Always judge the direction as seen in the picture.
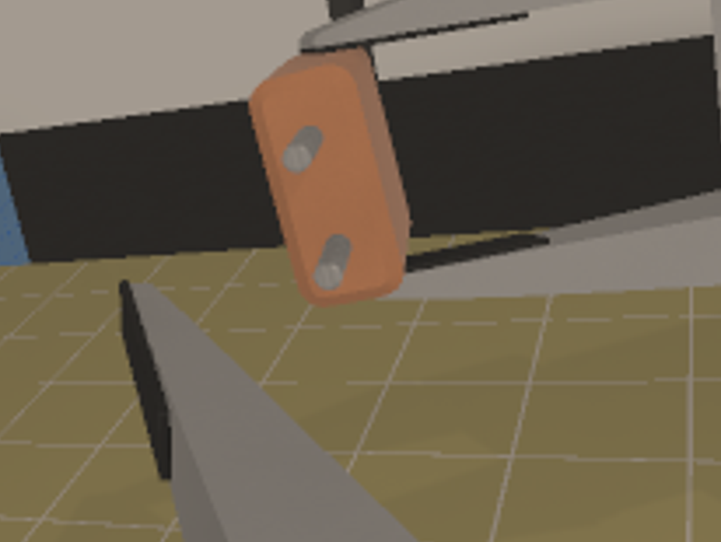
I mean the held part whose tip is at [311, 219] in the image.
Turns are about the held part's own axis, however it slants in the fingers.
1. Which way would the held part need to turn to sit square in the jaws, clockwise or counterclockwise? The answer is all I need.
clockwise
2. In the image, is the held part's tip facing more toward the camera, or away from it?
toward
